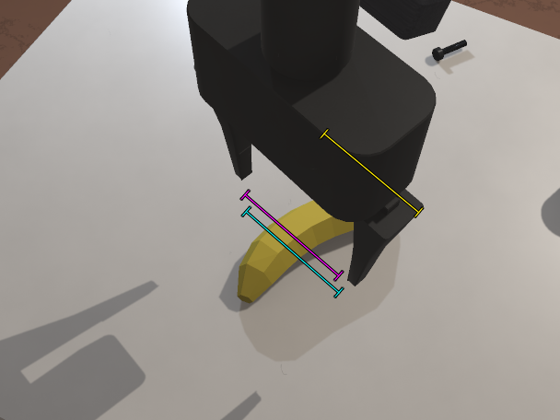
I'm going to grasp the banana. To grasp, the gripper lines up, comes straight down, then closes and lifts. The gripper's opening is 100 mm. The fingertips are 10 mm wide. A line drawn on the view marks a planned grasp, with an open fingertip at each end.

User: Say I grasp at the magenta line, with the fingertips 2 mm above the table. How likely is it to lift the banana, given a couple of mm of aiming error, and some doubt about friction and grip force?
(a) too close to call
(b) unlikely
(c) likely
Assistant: c
